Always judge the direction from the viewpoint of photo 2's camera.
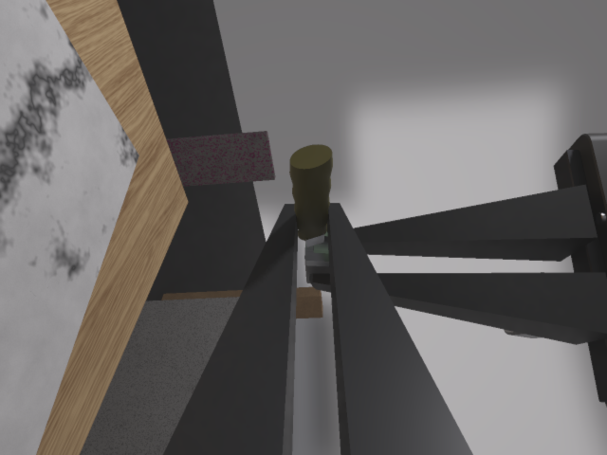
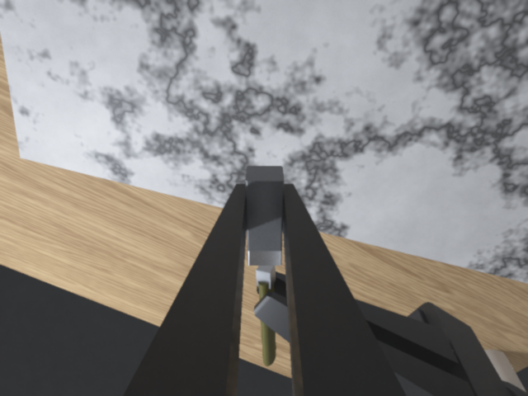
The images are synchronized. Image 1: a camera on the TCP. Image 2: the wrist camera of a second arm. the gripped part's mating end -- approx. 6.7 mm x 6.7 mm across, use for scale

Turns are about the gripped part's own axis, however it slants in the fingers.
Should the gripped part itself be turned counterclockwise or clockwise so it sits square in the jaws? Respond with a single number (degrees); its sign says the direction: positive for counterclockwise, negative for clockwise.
+17
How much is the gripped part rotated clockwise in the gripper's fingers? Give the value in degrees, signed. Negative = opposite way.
+17
